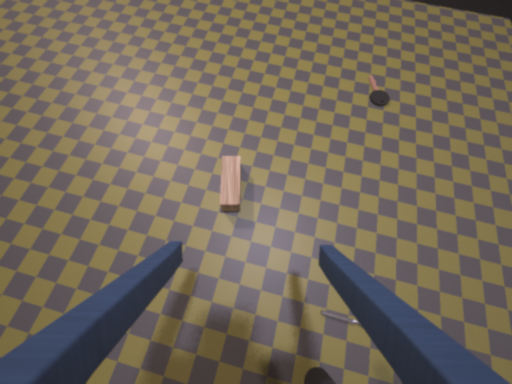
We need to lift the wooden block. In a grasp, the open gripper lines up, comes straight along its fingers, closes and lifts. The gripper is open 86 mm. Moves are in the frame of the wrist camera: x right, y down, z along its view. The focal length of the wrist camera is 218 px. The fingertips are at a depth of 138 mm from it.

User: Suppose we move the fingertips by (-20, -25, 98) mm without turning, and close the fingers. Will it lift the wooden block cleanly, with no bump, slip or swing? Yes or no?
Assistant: Yes
